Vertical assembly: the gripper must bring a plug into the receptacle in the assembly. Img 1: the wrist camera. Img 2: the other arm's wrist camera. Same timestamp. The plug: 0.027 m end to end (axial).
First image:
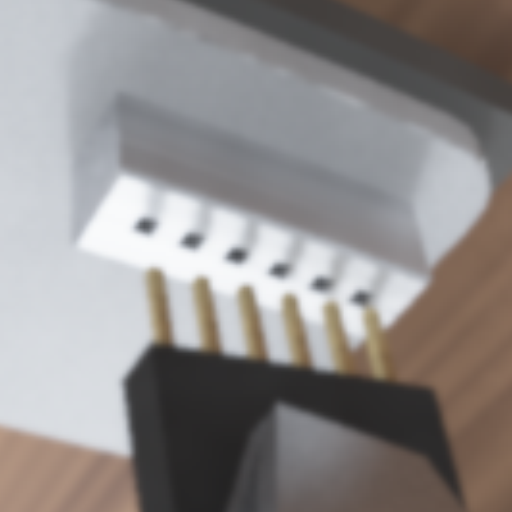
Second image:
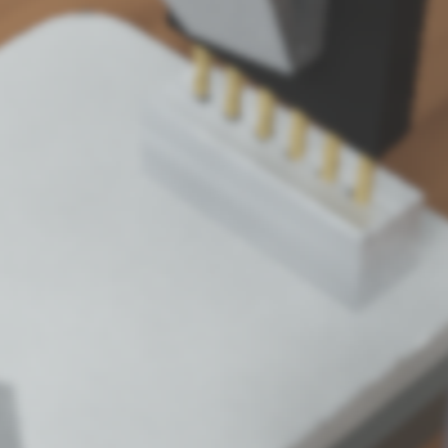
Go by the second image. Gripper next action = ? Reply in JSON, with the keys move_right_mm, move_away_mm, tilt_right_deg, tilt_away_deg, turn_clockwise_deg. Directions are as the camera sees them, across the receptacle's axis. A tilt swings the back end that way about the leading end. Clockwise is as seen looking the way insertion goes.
{"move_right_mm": -0.2, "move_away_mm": 1.7, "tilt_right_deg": -2, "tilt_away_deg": 7, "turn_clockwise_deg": 3}
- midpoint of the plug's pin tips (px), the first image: (266, 291)
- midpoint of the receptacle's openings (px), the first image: (258, 264)
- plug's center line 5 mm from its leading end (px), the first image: (278, 349)
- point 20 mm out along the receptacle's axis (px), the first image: (290, 502)
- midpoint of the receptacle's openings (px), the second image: (278, 142)
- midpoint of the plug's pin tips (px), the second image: (280, 144)
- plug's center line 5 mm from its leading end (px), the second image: (284, 103)
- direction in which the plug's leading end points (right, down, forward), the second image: [-0.04, 0.73, 0.68]
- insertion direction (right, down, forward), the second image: [-0.01, 0.81, 0.58]
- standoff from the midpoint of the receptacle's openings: 1 mm
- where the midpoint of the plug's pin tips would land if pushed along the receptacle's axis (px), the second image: (280, 155)
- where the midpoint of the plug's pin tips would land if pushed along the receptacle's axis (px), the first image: (265, 279)
